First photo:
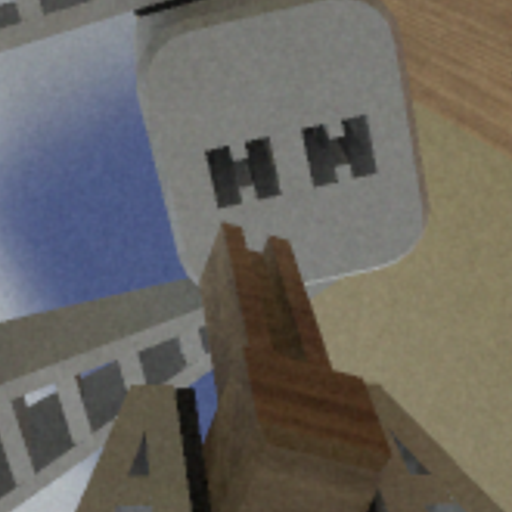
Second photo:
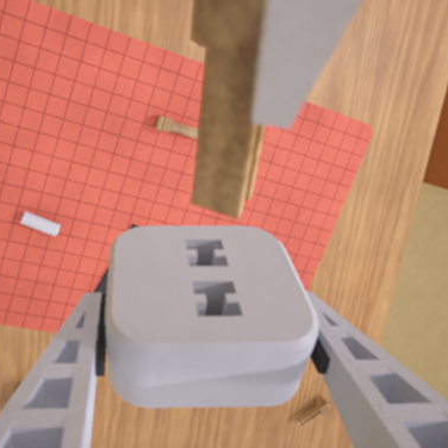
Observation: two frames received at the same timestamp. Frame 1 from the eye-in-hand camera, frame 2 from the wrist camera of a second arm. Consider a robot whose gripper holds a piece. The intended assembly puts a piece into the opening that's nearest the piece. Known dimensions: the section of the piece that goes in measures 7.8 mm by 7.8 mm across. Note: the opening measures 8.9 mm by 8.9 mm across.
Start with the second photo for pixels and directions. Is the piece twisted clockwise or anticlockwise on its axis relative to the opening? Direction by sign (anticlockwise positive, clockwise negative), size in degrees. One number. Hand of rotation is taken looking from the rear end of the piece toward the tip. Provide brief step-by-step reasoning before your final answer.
Across its tip, its midline runs from x=200, y=192 to x=245, y=206
Matched to the opening, that would run from x=198, y=199 to x=245, y=199
So it's rolled about 31° clockwise
=> -31

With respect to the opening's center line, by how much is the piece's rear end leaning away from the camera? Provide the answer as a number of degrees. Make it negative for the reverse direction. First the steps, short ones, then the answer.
If it were straight, the piece would be seen about 55° from end-on
It's seen about 55° from end-on
Its rear end leans 55 - 55 = 0°
=> 0

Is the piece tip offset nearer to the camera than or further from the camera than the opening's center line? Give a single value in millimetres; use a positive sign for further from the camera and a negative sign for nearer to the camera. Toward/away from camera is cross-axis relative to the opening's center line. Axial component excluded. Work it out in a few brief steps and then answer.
The second photo: tip at x=222, y=199, opening at x=216, y=297
The first photo: tip at x=243, y=261, opening at x=243, y=173
Let g be the gap along the axis, d the offset away from the second photo's camera, and s the offset to the right in the second photo
s ≈ -1.6 mm
In the second photo it looks 15.5 mm out along the axis: 0.67 g + 0.75 d + 0.01 s = 15.5
In the first photo it looks -2.7 mm across the axis (right is positive): 0.94 d - 0.33 s = -2.7
Solving: g = 27.0 mm, d = -3.4 mm
=> -3.4

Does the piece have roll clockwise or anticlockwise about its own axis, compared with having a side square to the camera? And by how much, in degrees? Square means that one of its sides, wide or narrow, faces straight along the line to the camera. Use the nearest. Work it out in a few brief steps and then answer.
Across its tip, its midline runs from x=200, y=192 to x=245, y=206
Square to the camera, that would run from x=198, y=195 to x=246, y=202
So it's rolled about 15° clockwise
=> 15° clockwise

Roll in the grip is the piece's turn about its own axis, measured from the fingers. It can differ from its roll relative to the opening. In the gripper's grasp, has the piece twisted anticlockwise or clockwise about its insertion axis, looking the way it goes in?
Clockwise

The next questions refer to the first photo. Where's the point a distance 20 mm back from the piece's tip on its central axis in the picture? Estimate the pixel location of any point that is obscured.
x=270, y=369

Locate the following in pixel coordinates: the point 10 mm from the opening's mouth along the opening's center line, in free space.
x=252, y=206

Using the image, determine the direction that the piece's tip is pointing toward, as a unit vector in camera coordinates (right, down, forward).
[-0.01, -0.31, 0.95]

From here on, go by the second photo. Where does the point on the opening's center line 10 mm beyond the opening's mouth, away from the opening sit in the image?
x=221, y=262

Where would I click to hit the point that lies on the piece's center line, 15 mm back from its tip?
x=234, y=115

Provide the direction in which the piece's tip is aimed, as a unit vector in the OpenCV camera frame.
[-0.01, 0.86, 0.51]

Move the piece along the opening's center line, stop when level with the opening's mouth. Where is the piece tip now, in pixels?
x=206, y=309

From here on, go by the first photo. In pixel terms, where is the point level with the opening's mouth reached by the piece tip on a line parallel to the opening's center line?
x=219, y=161
